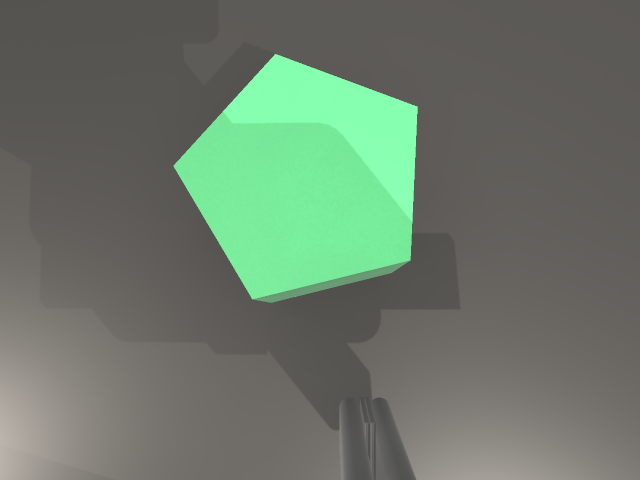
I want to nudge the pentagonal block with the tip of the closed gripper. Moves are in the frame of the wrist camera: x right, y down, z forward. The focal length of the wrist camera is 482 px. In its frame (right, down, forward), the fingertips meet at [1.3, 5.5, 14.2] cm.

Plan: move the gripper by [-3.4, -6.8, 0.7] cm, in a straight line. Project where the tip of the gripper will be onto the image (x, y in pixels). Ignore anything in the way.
[251, 199]

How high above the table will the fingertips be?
1.4 cm

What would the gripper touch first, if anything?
The pentagonal block

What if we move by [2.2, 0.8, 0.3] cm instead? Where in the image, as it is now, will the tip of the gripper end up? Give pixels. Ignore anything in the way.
[437, 448]
